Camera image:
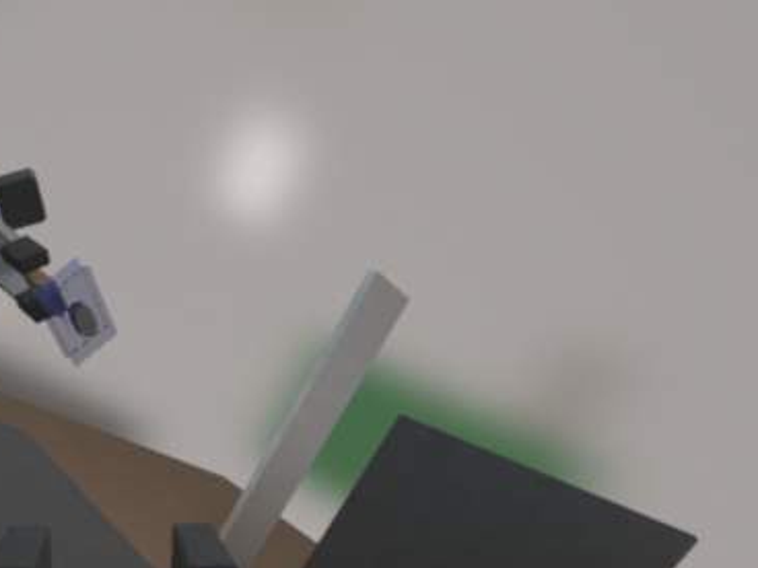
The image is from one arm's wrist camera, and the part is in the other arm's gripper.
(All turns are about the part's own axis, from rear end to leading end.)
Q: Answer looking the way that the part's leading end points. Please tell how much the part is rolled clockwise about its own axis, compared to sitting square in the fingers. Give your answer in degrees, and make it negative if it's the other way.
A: 13.1
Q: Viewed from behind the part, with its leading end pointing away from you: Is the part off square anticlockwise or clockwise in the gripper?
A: Clockwise
